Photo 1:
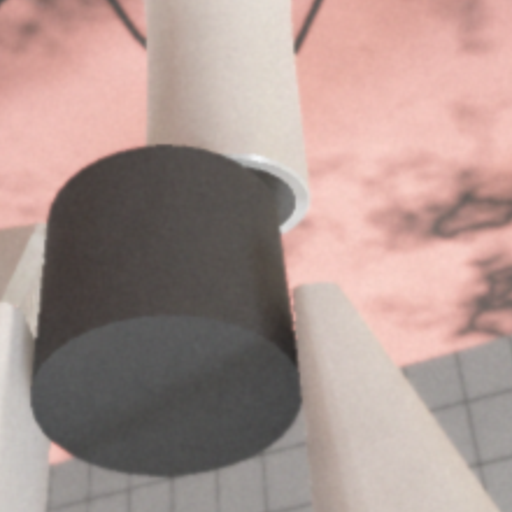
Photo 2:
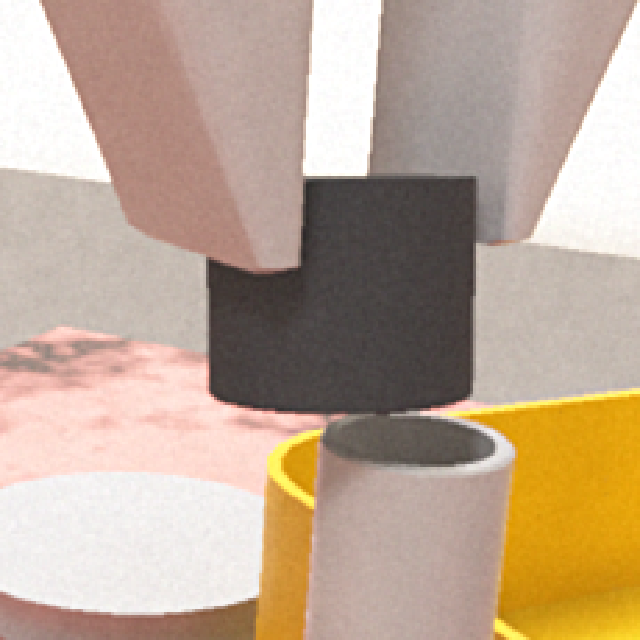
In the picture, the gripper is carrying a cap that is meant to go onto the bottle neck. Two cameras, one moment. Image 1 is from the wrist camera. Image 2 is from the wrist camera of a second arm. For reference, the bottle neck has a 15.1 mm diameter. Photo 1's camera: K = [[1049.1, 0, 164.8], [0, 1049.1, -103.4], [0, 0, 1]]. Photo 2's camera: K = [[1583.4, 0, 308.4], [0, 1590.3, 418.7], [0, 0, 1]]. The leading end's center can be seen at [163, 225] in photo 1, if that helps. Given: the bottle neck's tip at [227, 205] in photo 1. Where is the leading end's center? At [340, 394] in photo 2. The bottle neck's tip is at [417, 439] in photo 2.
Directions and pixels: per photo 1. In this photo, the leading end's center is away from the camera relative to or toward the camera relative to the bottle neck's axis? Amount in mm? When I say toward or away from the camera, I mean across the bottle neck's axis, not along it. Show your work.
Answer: Photo 1: leading end at [163, 225], bottle neck at [227, 205]
Photo 2: leading end at [340, 394], bottle neck at [417, 439]
Let g be the gap along the axis, d the offset away from photo 1's camera, and s the offset to the right in photo 1
s ≈ -5.8 mm
In photo 1 it looks 1.5 mm out along the axis: 0.84 g + 0.53 d + 0.02 s = 1.5
In photo 2 it looks 2.8 mm out along the axis: 0.95 g - 0.24 d + 0.2 s = 2.8
Solving: g = 3.5 mm, d = -2.5 mm
=> toward, 2.5 mm
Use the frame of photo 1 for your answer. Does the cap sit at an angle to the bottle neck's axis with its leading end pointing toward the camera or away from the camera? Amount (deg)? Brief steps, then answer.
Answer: If it were straight, the cap would be seen about 59° from end-on
It's seen about 50° from end-on
Its back end leans 59 - 50 = 9° toward the camera, so its leading end points away from the camera
=> away, 9 deg
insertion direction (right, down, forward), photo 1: [0.00, -0.66, 0.75]
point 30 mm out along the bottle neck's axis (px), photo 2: [454, 42]
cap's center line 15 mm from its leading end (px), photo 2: [340, 194]
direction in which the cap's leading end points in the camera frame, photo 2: [0.00, 0.99, 0.17]
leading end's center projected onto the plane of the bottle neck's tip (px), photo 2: [337, 438]
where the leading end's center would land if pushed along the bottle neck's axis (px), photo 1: [163, 189]
